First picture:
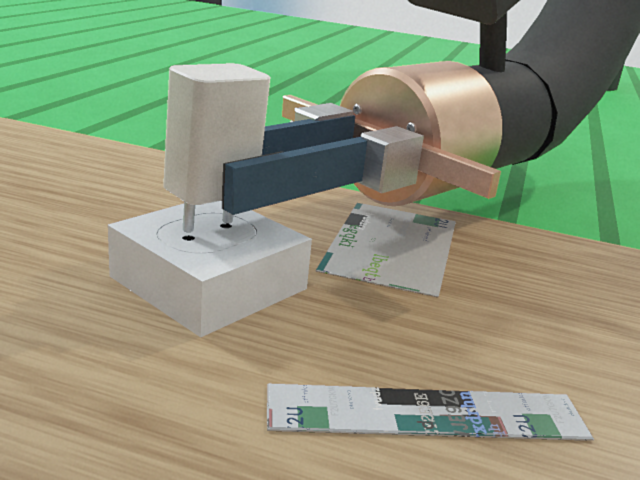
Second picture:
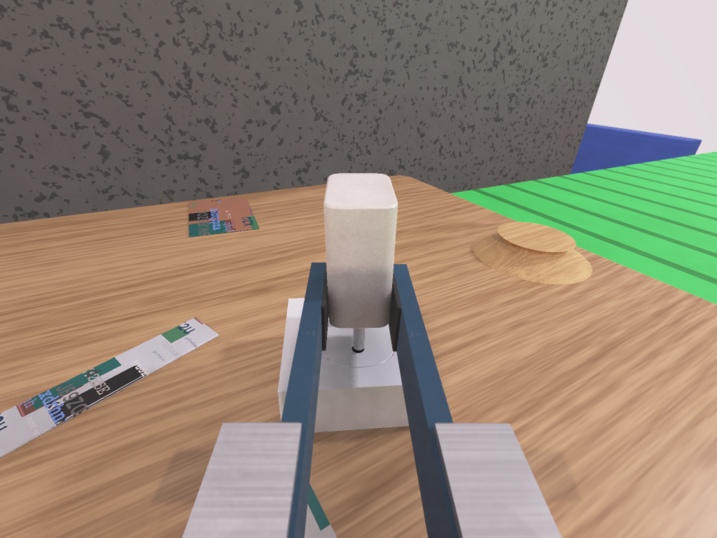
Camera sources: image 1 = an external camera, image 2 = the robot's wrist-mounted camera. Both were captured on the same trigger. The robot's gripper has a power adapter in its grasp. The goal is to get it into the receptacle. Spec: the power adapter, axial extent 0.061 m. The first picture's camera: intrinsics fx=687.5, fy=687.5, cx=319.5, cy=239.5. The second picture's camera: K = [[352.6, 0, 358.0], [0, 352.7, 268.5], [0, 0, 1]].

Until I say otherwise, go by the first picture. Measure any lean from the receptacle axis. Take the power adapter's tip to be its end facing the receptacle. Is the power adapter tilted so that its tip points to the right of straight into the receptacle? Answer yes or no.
no
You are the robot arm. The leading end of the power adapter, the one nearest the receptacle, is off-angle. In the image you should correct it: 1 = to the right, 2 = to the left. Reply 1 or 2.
1
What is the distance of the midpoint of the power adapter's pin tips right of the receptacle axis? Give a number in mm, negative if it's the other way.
0.1
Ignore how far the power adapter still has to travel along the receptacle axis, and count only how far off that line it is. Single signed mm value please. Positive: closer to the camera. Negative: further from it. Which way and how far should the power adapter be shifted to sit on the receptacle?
1.3
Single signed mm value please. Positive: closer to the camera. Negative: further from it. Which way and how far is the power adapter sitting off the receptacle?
-1.3
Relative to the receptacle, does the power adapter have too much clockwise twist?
Yes.
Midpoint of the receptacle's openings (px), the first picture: (207, 231)
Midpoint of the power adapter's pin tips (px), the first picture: (208, 226)
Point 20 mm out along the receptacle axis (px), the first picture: (209, 184)
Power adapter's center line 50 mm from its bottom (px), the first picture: (218, 102)
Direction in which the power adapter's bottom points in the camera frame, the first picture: [-0.14, 0.90, 0.42]
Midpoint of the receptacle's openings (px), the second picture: (355, 333)
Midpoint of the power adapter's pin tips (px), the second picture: (358, 331)
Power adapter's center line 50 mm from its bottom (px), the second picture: (359, 220)
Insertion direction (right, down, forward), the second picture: [-0.04, 0.87, 0.50]
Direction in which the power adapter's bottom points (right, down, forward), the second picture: [-0.01, 0.85, 0.53]
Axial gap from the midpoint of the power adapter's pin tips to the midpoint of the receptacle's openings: 1.9 mm
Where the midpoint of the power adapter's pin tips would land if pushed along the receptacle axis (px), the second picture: (358, 334)
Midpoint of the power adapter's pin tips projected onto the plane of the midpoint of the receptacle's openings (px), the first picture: (208, 230)
